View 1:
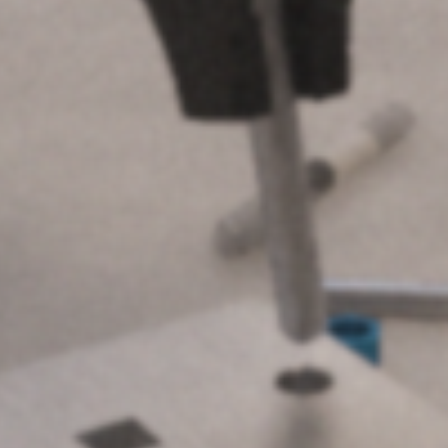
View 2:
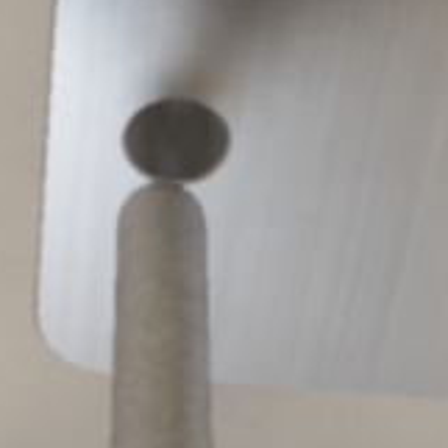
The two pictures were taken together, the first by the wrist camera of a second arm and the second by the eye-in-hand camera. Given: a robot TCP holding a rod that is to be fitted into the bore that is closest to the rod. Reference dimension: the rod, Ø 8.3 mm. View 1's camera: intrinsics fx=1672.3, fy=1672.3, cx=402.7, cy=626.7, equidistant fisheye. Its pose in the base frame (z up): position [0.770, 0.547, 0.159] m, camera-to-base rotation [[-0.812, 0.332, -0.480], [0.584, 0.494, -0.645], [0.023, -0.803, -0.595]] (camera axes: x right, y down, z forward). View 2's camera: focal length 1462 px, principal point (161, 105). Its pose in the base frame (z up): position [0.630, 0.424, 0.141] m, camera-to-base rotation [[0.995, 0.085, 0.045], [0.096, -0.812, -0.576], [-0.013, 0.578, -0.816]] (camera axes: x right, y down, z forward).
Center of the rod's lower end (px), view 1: (306, 342)
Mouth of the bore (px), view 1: (304, 380)
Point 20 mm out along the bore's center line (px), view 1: (303, 270)
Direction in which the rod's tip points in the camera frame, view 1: [0.12, 0.87, 0.47]
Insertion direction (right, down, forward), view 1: [-0.02, 0.80, 0.60]
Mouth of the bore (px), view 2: (176, 142)
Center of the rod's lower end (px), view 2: (161, 191)
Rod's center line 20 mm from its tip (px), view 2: (161, 375)
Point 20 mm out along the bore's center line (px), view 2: (175, 283)
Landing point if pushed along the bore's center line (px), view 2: (162, 151)
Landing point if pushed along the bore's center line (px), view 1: (306, 375)
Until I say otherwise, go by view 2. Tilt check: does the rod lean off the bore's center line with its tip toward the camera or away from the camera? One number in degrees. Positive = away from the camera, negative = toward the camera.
-12
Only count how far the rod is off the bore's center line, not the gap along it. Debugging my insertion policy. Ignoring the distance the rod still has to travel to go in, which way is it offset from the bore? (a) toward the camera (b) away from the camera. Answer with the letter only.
b
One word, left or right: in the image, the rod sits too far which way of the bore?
left
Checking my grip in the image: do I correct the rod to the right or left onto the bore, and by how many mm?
Right, 1.4 mm
